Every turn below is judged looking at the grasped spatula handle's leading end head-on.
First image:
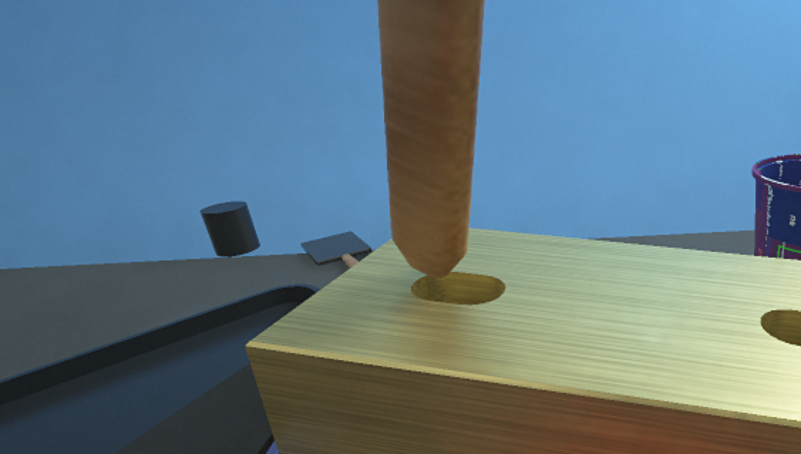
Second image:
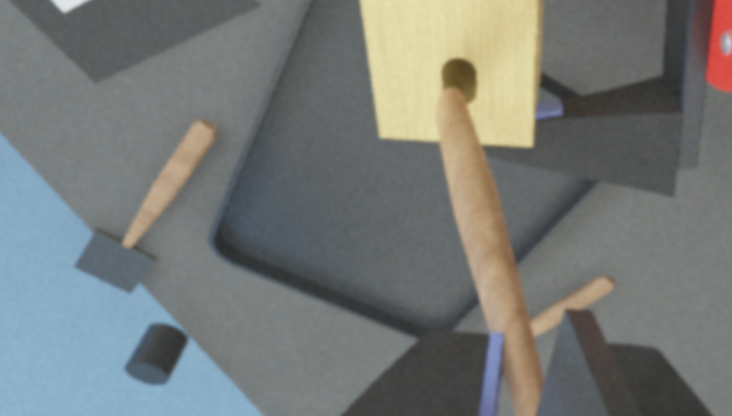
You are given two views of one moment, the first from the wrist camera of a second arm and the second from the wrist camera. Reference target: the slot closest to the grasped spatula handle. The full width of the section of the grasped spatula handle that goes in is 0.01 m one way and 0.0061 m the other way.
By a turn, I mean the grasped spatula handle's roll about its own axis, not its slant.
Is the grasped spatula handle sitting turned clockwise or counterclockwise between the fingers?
counterclockwise
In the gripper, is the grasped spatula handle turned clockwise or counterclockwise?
counterclockwise
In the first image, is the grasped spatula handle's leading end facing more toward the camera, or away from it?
away
